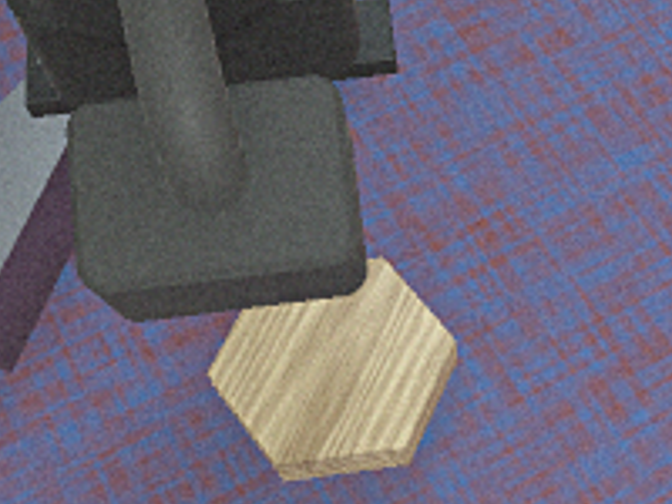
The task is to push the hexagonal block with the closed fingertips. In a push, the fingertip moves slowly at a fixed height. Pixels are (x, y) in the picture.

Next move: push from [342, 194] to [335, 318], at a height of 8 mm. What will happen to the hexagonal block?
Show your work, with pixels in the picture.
In the picture, it goes mostly down.
The center of mass is at [335, 366].
The push's line passes through the center of mass.
Pushing down, through the center of mass, slides it with almost no turn.
Answer: It slides along with almost no turn.
